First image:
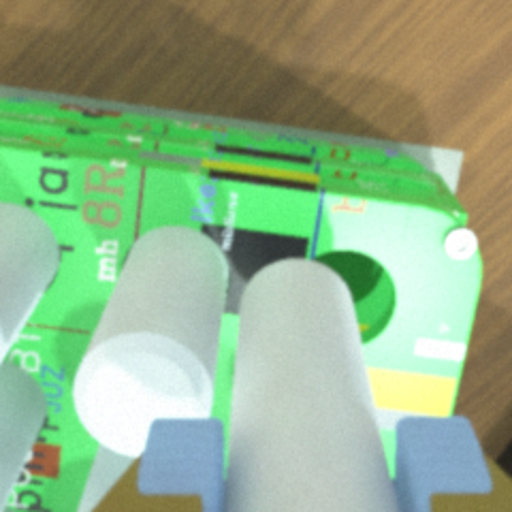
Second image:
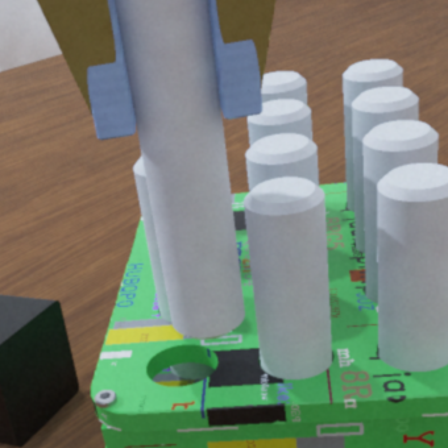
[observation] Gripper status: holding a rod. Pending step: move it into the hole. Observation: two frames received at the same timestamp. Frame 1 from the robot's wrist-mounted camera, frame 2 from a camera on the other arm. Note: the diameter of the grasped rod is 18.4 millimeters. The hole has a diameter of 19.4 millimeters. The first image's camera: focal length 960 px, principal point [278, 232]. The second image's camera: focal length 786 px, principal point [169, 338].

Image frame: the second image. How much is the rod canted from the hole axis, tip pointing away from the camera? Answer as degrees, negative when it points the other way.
1

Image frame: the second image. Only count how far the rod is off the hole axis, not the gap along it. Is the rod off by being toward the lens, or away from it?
Toward the lens, 4.5 mm.

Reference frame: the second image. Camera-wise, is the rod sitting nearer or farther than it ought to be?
nearer

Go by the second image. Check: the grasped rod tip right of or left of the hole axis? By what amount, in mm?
Right, 8.8 mm

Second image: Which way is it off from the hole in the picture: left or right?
Right
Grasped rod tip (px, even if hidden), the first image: [295, 308]
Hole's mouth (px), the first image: [343, 300]
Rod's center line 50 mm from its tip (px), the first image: [307, 471]
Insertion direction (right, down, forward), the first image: [-0.01, -0.31, 0.95]
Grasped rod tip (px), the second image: [209, 323]
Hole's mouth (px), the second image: [181, 364]
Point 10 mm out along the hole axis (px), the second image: [176, 333]
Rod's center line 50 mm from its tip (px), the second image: [180, 131]
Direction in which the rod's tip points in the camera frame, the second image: [0.15, 0.82, 0.55]
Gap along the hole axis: 14.3 mm
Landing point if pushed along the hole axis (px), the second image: [216, 369]
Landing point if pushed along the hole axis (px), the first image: [294, 277]

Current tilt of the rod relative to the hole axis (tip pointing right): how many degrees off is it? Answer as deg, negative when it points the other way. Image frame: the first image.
0
